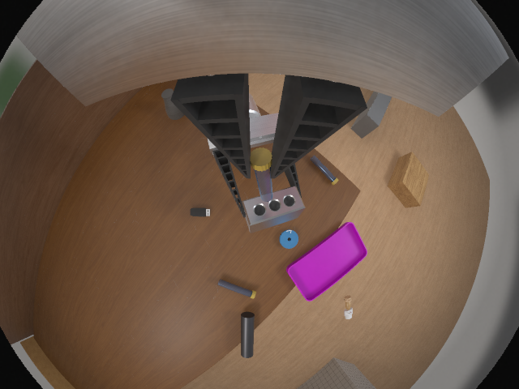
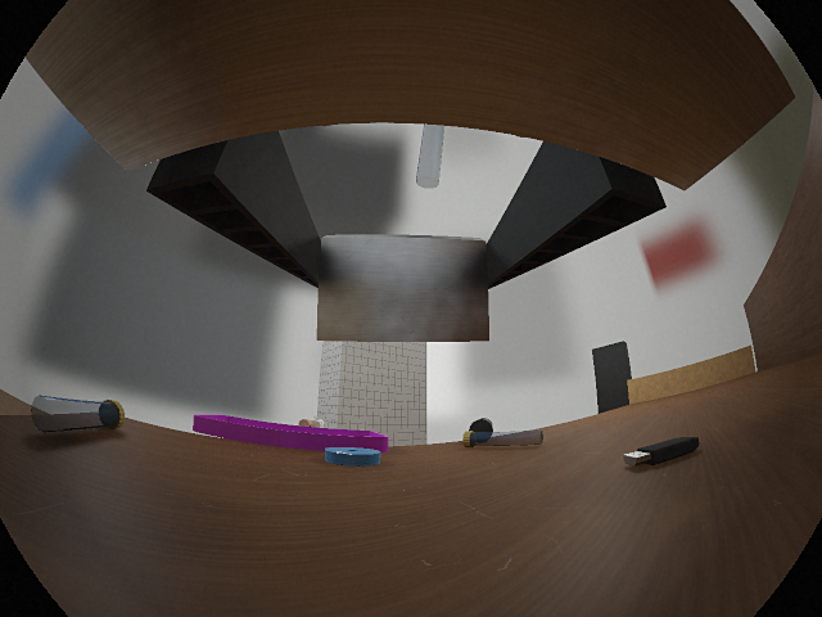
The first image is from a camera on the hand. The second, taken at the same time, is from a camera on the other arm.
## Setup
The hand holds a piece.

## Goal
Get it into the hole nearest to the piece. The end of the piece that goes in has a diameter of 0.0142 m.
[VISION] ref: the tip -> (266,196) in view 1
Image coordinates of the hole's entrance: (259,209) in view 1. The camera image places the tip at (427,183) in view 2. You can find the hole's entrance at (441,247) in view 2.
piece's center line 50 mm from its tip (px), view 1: (263,175)
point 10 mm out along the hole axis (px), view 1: (259,207)
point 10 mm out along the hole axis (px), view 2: (440,230)
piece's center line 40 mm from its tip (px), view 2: (433,134)
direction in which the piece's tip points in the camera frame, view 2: [-0.12, 0.99, -0.07]
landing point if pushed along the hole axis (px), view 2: (428,246)
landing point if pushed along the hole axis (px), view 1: (264,208)

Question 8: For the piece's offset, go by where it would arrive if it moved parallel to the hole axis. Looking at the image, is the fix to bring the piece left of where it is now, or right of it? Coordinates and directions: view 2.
The fix is to bring it right.

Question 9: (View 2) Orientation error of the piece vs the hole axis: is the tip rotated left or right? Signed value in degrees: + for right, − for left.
-7

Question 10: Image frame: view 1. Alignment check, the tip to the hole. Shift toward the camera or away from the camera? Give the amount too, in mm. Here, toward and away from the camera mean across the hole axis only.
toward, 3 mm

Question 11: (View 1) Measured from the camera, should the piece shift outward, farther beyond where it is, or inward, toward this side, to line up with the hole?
Inward
